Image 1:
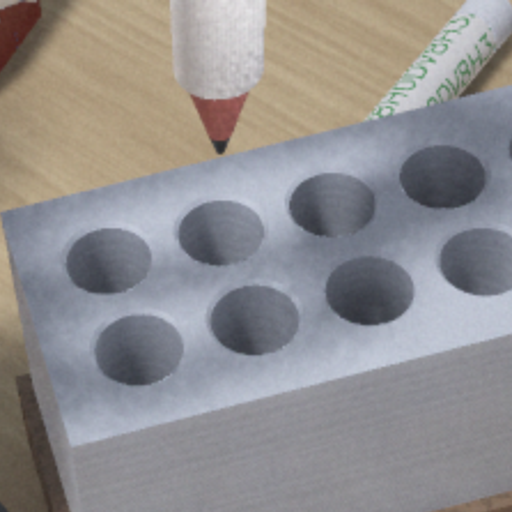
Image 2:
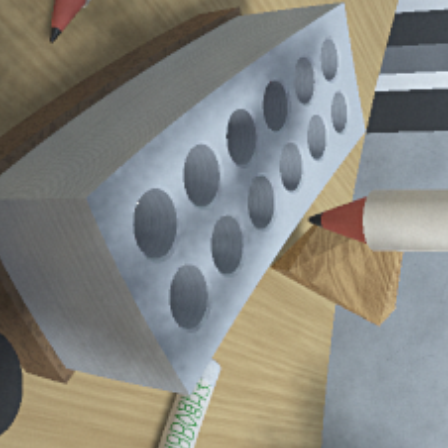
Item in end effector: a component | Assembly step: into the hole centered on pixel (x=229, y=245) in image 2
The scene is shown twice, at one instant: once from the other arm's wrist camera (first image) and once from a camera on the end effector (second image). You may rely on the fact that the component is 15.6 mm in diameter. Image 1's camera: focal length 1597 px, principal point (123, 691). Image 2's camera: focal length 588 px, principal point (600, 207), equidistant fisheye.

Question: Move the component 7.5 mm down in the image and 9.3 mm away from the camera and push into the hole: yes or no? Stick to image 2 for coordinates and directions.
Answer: Yes. It's already straight, so go ahead.
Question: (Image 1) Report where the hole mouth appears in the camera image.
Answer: (254, 316)
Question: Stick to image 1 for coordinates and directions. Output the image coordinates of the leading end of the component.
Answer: (220, 151)
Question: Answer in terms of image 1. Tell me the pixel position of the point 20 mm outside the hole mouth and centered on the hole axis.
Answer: (255, 245)
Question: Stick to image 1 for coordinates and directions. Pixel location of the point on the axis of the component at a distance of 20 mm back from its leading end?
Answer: (218, 63)
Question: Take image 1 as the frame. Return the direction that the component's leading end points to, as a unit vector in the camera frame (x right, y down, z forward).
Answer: [0.07, 0.45, 0.89]
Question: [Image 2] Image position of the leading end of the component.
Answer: (309, 219)
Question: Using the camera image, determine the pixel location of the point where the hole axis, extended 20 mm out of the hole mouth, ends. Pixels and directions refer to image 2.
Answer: (283, 246)
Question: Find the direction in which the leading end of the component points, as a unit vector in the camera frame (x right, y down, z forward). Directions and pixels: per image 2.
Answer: [-1.00, 0.00, 0.00]
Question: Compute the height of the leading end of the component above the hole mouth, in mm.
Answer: 33.7
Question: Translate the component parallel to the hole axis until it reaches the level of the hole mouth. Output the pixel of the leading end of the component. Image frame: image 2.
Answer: (212, 218)
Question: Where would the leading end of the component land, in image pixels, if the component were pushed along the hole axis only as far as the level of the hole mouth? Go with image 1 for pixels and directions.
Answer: (222, 277)
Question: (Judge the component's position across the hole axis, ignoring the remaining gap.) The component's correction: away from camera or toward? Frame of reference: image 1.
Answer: Toward the camera.
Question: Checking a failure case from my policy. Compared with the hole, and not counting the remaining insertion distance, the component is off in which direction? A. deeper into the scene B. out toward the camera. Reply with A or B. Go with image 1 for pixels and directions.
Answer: A
